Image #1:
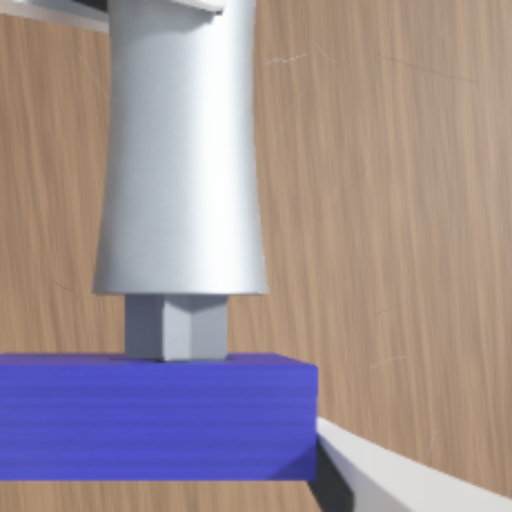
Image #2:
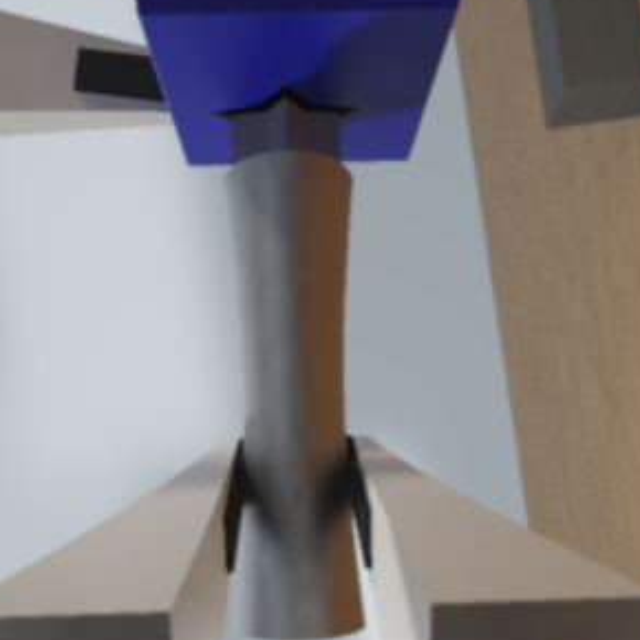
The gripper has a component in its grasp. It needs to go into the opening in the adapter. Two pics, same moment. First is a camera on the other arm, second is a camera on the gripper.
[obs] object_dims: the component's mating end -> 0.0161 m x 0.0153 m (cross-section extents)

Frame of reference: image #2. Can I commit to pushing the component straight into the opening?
Yes. It's lined up and straight, so slide it straight in.
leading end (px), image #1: (179, 357)
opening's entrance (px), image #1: (179, 358)
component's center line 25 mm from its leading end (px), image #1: (180, 191)
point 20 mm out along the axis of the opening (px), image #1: (180, 226)
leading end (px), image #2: (285, 121)
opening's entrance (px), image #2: (285, 120)
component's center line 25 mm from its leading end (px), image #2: (290, 286)
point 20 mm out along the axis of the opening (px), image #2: (289, 252)
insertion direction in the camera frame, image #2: [-0.03, -1.00, 0.01]
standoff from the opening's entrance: 0 mm
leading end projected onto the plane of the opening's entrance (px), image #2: (285, 120)
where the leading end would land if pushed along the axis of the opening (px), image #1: (179, 358)
